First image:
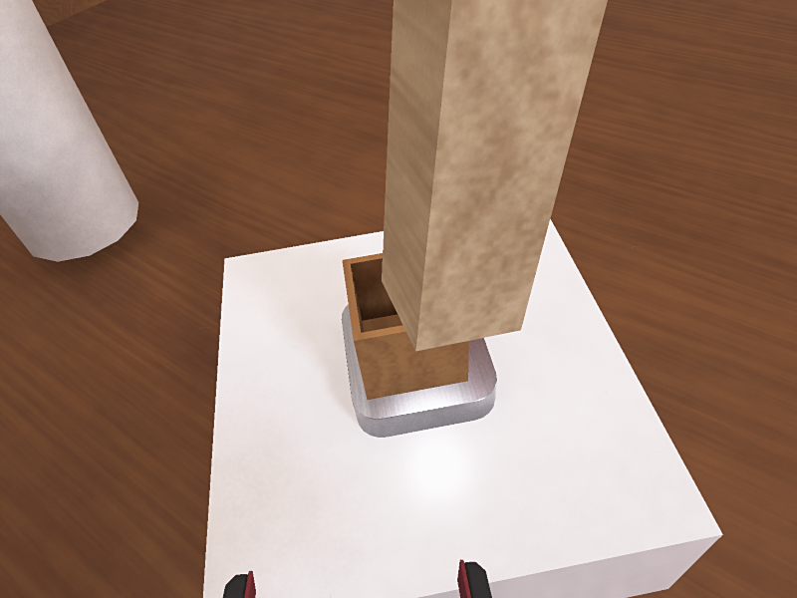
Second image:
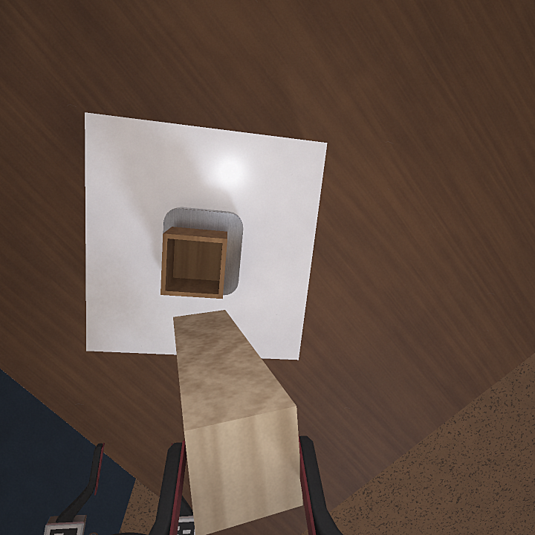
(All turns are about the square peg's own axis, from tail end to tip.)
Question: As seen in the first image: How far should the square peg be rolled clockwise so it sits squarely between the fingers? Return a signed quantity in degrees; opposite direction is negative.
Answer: 4
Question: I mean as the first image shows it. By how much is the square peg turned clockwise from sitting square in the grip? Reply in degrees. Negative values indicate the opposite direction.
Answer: -4
